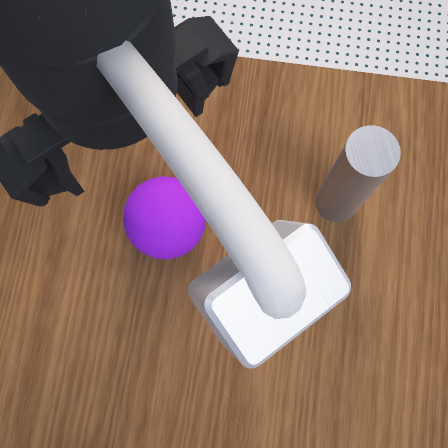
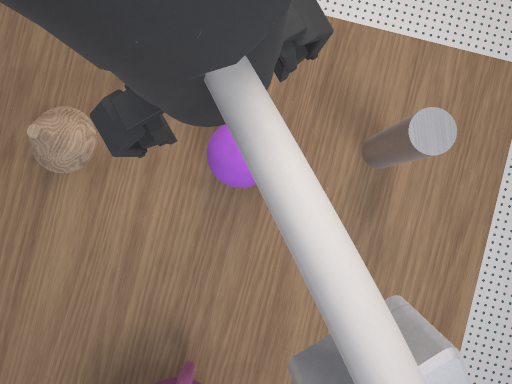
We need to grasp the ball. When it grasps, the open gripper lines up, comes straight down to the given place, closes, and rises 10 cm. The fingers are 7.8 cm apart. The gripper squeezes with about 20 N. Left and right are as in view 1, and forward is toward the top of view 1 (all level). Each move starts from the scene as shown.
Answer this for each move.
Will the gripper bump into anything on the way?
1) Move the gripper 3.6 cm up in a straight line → No
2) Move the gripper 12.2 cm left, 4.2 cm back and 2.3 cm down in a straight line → No
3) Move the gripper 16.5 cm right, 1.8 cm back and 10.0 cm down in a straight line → Yes
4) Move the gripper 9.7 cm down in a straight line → No
